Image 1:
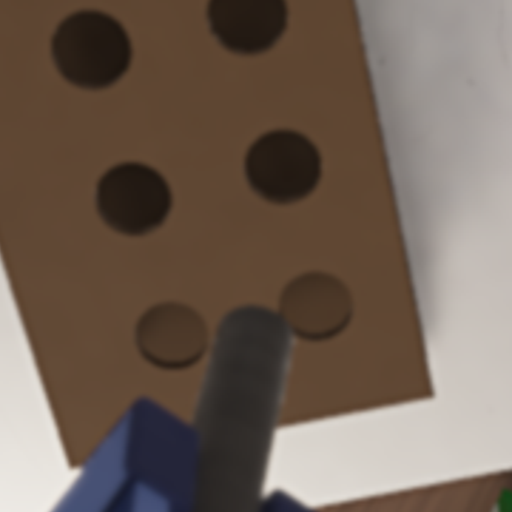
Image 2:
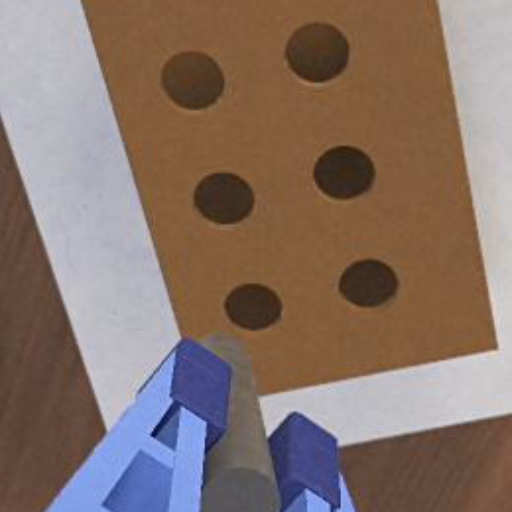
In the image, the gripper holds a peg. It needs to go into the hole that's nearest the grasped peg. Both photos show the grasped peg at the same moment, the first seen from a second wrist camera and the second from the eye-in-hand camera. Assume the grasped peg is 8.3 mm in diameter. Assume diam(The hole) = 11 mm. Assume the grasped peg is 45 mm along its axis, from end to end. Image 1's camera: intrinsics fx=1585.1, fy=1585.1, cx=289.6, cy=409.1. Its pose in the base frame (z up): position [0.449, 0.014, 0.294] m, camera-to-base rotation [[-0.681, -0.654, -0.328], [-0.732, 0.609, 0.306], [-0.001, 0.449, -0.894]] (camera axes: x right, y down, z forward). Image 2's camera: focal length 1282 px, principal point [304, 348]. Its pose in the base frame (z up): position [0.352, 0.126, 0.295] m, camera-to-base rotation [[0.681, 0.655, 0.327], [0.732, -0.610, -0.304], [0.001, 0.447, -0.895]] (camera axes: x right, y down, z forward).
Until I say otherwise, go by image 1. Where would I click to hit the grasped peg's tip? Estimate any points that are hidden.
[254, 338]

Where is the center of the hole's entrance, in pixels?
[283, 167]

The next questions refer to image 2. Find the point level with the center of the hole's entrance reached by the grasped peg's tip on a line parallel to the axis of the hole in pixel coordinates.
[239, 206]

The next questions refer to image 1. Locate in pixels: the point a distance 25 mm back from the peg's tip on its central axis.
[220, 483]

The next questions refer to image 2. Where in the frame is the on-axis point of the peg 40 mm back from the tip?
[236, 483]

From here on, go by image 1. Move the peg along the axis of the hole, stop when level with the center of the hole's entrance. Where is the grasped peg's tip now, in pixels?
[263, 161]

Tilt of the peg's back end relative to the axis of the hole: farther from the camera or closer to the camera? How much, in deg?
farther, 9 deg

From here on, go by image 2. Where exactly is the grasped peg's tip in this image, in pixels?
[218, 362]

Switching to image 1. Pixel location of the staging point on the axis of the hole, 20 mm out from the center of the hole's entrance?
[282, 215]

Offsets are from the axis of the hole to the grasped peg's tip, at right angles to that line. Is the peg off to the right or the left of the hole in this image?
The left

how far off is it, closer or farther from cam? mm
closer, 0.7 mm

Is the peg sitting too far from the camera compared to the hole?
No

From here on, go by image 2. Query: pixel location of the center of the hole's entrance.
[223, 201]

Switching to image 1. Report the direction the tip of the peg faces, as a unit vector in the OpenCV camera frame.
[0.11, -0.57, 0.81]

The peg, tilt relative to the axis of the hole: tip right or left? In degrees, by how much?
right, 6 deg

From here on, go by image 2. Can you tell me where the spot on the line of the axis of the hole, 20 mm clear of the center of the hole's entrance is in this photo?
[216, 244]

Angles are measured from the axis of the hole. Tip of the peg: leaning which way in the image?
Left

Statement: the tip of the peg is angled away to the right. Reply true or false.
false
